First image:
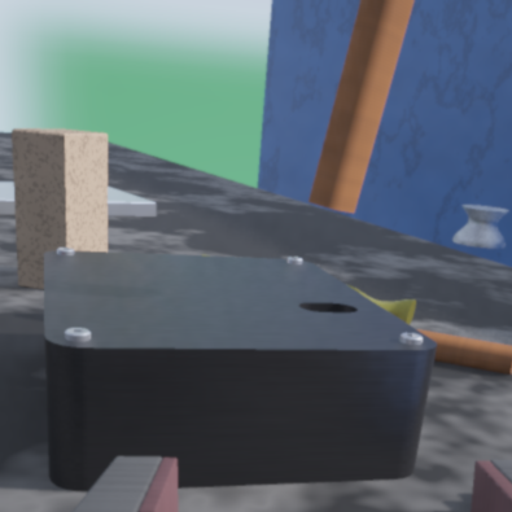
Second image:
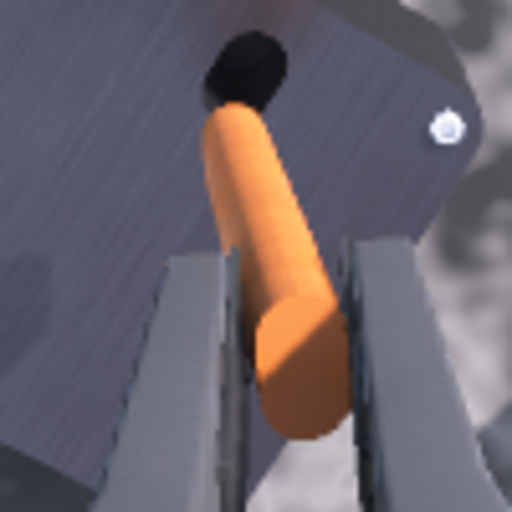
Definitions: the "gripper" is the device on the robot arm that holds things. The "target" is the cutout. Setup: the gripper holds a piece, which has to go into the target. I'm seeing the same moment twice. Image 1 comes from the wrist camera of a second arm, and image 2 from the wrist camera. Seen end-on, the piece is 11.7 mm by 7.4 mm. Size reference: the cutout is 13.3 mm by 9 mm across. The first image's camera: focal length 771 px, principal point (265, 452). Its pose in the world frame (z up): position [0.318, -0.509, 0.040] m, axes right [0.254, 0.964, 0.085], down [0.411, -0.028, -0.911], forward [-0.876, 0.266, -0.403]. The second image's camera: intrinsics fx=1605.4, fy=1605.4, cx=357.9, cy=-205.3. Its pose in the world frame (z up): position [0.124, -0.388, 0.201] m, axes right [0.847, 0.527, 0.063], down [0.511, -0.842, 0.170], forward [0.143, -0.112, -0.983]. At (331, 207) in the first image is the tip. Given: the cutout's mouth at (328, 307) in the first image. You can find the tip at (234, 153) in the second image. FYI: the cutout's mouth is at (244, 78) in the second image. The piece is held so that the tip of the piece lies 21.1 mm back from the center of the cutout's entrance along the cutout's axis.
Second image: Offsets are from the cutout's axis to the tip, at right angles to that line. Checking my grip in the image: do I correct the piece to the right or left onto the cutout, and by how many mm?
Right, 1 mm
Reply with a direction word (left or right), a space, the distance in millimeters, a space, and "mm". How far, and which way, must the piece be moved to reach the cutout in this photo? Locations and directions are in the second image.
right 1 mm
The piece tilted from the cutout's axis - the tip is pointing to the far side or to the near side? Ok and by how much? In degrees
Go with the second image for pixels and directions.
8° to the far side
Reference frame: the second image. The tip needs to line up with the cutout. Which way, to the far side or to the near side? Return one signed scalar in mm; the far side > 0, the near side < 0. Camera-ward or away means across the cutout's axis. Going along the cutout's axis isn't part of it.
-2
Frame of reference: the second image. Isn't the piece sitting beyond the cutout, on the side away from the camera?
Yes
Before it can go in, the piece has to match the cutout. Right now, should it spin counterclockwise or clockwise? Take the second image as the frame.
clockwise
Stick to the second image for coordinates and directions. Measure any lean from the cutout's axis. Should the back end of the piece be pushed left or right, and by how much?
Left, 5°
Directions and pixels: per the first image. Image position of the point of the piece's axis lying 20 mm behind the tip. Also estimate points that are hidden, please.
(359, 104)
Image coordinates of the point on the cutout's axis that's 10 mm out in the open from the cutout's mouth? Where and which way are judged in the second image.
(244, 106)
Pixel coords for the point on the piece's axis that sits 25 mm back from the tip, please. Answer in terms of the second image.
(256, 218)
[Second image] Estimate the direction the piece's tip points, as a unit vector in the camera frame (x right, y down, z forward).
[-0.16, -0.04, 0.99]
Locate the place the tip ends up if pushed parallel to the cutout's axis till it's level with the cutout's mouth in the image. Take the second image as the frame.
(236, 90)
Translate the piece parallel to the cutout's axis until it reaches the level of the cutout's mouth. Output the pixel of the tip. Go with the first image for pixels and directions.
(320, 307)
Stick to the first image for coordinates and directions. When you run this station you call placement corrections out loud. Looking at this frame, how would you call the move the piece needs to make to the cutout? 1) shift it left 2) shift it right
2
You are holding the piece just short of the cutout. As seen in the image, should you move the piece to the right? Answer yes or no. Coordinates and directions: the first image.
Yes
